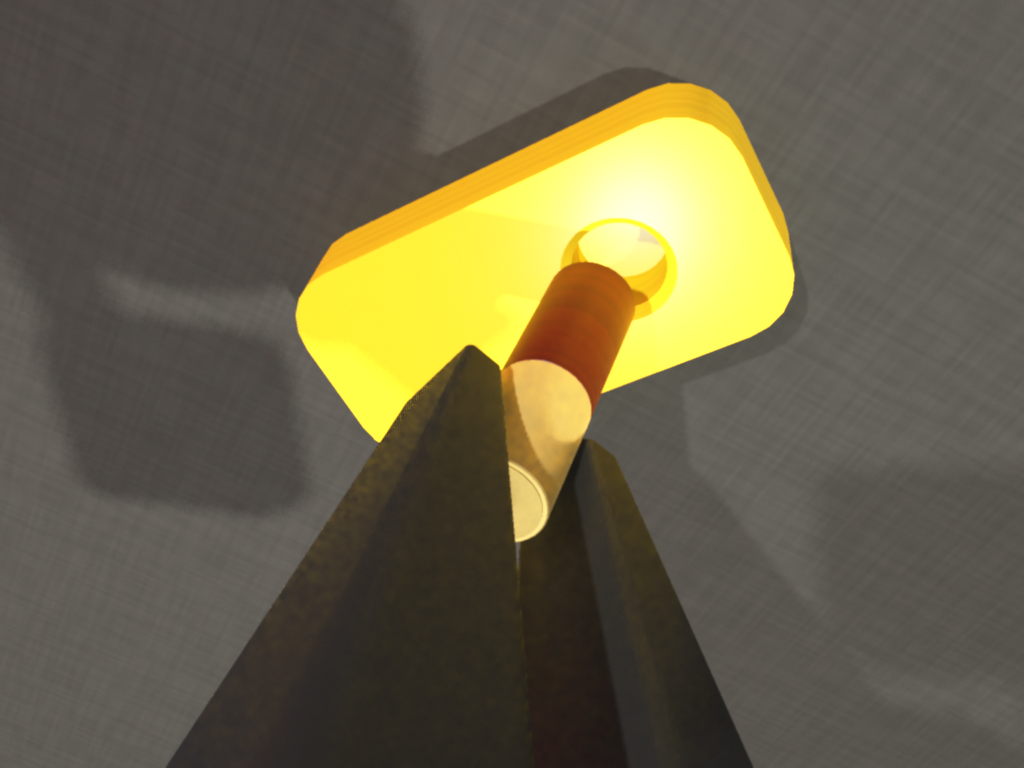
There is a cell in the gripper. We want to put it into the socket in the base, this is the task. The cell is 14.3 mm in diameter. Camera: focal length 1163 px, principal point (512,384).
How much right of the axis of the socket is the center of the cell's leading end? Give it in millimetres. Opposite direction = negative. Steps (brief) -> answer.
Tip at (592,300), socket at (618,271)
Gap along the axis ≈ 7.9 mm
Pushed straight in, it lands at (595,276)
Its miss has a component of 21.6 px left
Scale that way ≈ 6.13 px/mm
Offset = 21.6 / 6.13 = 3.5 mm
=> -3.5
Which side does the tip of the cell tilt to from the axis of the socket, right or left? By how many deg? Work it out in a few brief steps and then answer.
Tip at (592,300)
30 mm back along its center line: (538,409)
If it were straight, that would be at (574,407)
The difference has a component of 35.8 px left
At about 7.27 px/mm, that's 35.8 / 7.27 = 4.9 mm
Its tail end leans asin(4.9 / 30) = 9° that way, so its tip points right
=> Right, 9°
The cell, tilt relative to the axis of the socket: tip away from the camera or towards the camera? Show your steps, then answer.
If it were straight, the cell would be seen about 30° from end-on
It's seen about 34° from end-on
Its tail end leans 34 - 30 = 4° away from the camera, so its tip points towards the camera
=> Towards
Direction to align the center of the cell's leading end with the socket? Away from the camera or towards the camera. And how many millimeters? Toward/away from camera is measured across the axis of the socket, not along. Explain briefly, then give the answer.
Tip at (592,300), socket at (618,271)
Gap along the axis ≈ 7.9 mm
Pushed straight in, it lands at (595,276)
Its miss has a component of 8.6 px away from the camera
Scale that way ≈ 5.43 px/mm
Offset = 8.6 / 5.43 = 1.6 mm
=> Towards, 1.6 mm
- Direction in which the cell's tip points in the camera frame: [0.30, -0.56, 0.77]
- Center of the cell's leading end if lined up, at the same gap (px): (615,294)
